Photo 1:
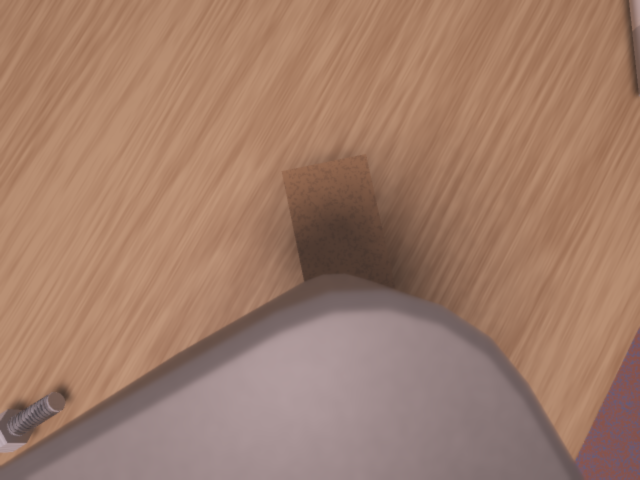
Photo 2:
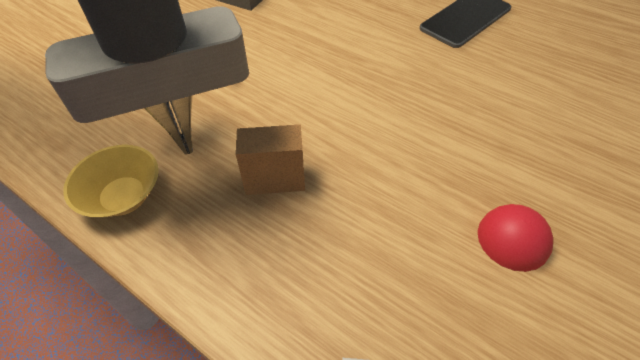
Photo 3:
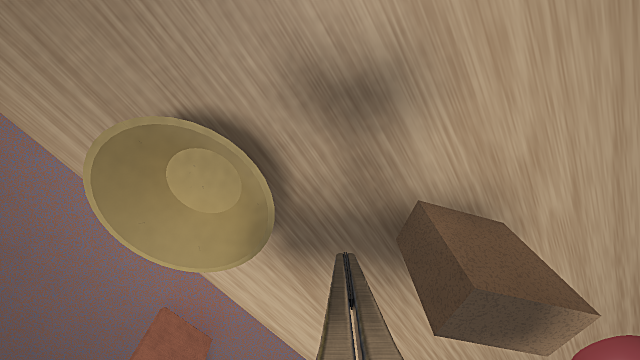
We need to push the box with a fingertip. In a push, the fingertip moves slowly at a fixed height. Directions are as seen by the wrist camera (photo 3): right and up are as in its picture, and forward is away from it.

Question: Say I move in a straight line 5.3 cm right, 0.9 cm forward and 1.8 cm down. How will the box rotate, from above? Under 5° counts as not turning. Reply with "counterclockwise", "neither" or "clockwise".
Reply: neither

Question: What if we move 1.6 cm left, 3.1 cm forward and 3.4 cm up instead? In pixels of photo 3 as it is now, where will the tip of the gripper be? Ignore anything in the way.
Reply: [313, 183]

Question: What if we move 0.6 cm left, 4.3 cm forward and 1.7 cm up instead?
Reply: [328, 210]

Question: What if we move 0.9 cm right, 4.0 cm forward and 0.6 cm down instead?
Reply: [352, 246]

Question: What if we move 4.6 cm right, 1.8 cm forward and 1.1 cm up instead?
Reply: [426, 226]

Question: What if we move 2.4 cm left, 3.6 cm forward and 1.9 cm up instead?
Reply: [301, 209]

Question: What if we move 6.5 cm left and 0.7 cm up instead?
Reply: [208, 243]

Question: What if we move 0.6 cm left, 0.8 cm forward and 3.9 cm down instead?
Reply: [331, 329]
